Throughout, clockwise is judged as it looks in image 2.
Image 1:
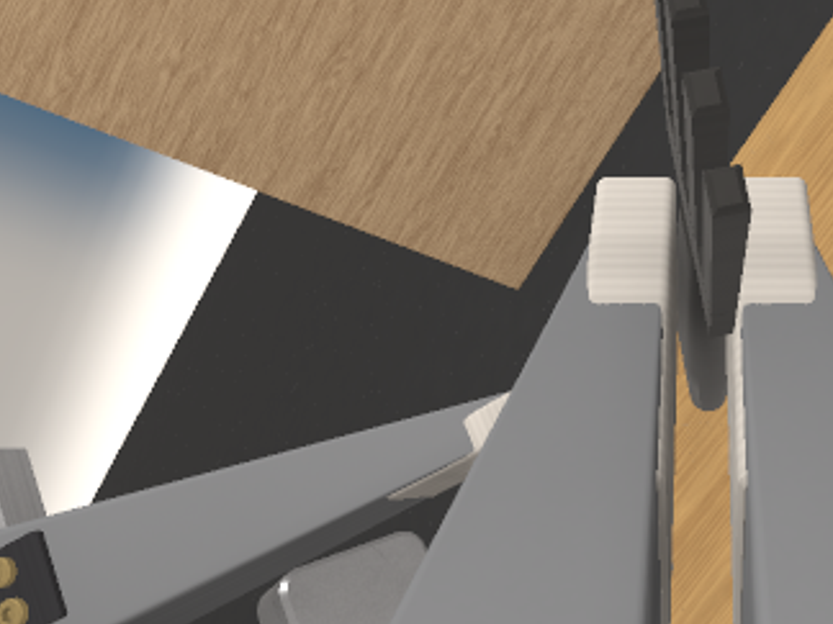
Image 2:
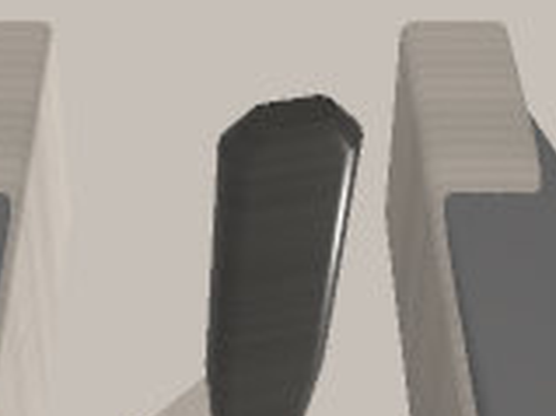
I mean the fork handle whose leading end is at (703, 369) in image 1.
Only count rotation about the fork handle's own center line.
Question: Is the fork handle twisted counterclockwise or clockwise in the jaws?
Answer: Clockwise
